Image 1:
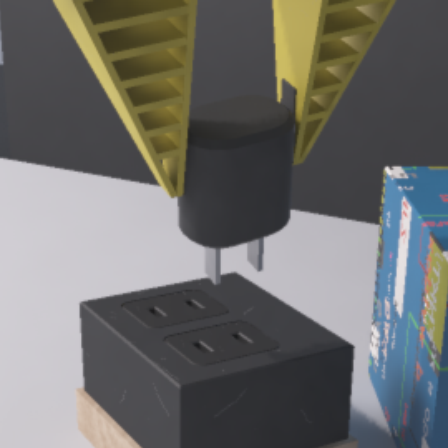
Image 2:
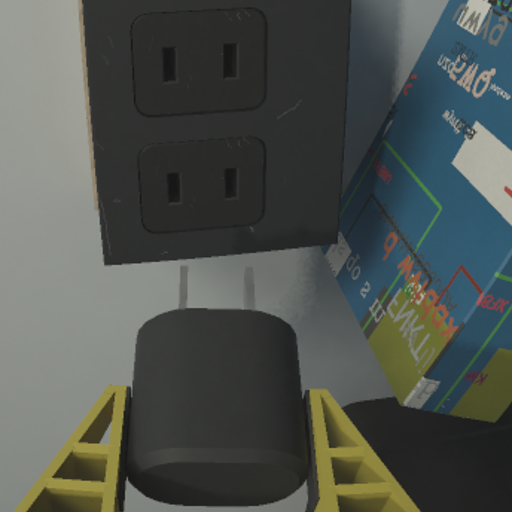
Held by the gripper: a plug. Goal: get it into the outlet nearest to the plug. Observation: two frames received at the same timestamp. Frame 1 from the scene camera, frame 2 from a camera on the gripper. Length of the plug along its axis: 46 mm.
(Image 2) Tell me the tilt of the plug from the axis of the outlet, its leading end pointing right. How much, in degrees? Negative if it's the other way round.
+11

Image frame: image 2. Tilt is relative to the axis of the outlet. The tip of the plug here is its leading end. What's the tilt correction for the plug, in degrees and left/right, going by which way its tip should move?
11° left

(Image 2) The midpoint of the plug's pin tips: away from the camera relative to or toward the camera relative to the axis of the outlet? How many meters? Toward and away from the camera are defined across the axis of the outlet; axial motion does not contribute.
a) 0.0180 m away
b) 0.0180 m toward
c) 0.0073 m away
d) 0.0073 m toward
c

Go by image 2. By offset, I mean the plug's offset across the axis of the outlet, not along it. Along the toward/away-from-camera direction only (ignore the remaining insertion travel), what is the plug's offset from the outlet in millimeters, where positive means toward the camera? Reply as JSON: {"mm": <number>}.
{"mm": -7.3}

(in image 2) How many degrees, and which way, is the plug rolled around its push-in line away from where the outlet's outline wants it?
2° clockwise.

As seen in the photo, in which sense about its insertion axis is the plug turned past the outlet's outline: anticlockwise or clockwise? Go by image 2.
clockwise

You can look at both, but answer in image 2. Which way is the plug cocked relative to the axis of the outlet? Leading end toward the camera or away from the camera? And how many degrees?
12 deg toward

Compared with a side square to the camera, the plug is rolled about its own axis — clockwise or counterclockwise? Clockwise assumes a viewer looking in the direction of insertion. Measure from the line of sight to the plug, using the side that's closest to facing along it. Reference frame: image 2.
clockwise
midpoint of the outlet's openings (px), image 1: (221, 342)
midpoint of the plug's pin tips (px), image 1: (233, 272)
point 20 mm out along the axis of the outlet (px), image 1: (222, 275)
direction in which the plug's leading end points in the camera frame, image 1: [-0.01, 0.72, 0.69]
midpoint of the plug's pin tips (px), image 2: (216, 275)
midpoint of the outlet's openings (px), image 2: (203, 186)
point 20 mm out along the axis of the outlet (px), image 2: (217, 233)
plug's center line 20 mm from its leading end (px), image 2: (216, 358)
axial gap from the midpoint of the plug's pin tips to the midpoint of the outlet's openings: 0.0236 m
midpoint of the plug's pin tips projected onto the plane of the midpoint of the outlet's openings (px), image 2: (200, 216)
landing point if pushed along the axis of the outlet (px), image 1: (232, 352)

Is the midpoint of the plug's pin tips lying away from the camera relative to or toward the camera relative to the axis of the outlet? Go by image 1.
toward
